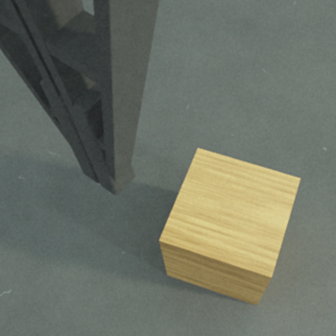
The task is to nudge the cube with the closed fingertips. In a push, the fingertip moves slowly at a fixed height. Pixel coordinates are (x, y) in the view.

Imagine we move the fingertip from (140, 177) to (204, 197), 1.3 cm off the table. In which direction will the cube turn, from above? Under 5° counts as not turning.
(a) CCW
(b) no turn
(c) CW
c
